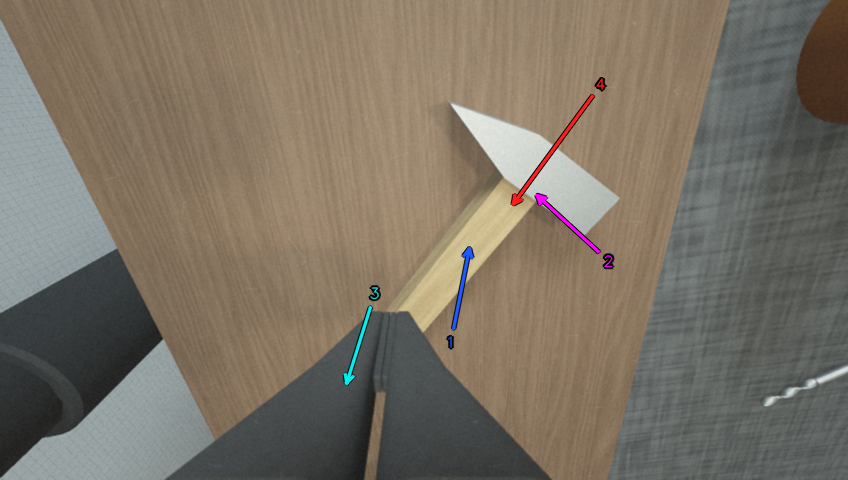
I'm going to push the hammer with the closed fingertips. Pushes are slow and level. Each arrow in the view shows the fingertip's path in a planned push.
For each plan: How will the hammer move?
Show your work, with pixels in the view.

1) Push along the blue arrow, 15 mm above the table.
Center of mass: (524, 185)
Path: (453, 328) to (469, 248)
Looking along the push, its line passes 22 mm left of the center of mass.
Pushing on the left turns it clockwise.
Answer: It slides, and turns clockwise by about 15° (seen from above).
